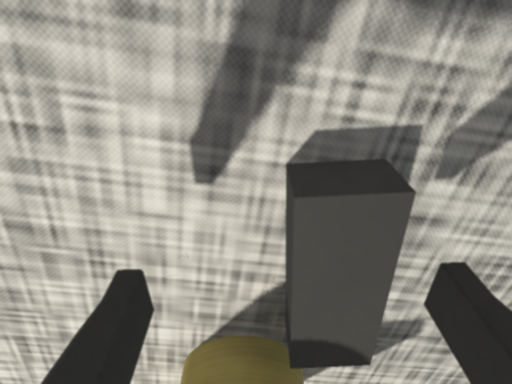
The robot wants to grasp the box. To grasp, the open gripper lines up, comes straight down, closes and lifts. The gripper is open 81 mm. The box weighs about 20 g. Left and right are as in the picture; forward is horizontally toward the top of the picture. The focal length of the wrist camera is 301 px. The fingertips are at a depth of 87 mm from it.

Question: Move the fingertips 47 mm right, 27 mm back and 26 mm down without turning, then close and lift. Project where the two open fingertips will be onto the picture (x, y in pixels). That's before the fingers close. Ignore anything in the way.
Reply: (295, 283) and (491, 279)

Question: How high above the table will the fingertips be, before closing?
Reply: 14 mm

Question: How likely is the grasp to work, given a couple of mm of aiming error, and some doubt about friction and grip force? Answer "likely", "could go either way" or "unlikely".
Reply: unlikely
